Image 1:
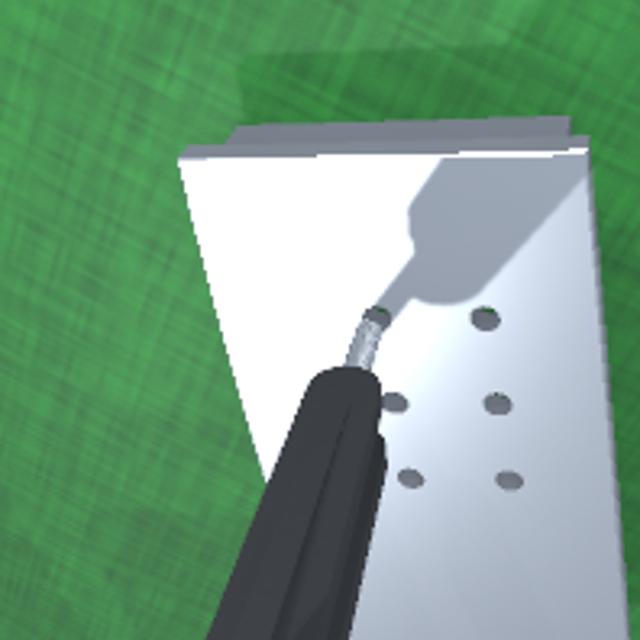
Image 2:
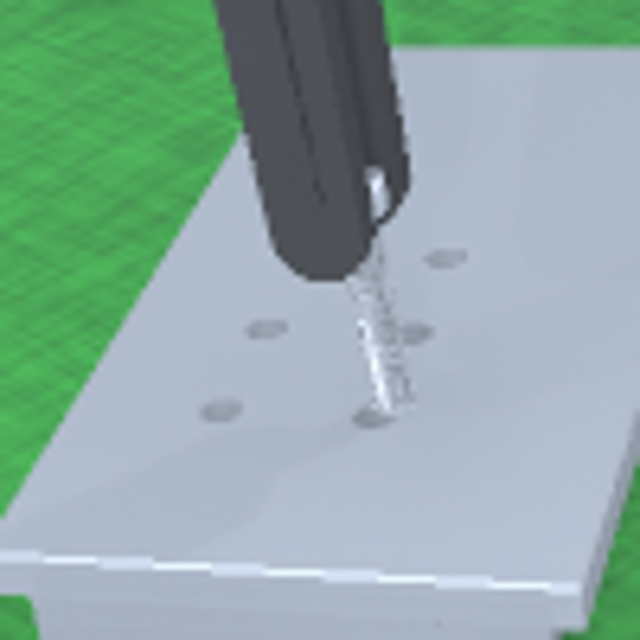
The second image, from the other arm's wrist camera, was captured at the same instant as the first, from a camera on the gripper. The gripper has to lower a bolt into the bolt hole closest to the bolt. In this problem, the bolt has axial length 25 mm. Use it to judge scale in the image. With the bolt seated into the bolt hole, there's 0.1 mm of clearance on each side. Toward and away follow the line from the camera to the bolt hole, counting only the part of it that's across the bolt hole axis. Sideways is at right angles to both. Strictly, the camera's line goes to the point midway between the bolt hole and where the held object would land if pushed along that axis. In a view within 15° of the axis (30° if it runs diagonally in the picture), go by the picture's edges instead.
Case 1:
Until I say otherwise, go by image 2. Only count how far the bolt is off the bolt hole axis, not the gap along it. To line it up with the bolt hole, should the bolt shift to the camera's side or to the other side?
the camera's side
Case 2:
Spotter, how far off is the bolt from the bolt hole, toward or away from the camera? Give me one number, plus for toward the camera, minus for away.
-1.5 mm
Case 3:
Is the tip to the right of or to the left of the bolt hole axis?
Right
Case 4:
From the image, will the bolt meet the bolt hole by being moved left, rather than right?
Yes
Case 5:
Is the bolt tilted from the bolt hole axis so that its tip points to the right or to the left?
Right
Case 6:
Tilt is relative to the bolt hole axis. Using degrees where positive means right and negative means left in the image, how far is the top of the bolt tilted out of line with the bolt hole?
-3°
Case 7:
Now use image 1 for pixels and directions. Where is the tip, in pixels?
(369,331)
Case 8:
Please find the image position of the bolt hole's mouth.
(377,318)
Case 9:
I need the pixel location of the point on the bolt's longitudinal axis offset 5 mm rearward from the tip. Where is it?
(362,351)
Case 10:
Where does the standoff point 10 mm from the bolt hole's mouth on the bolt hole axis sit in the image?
(360,361)
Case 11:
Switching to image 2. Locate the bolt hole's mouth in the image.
(374,416)
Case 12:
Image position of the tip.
(394,403)
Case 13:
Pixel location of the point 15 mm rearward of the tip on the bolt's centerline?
(367,269)
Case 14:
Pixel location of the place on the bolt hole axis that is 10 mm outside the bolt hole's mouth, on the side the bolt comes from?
(362,325)
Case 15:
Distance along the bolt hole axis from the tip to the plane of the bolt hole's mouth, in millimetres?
0.2 mm
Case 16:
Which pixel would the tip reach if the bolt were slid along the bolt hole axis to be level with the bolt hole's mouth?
(395,405)
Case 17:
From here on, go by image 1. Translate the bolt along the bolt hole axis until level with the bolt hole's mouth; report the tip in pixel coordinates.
(369,330)
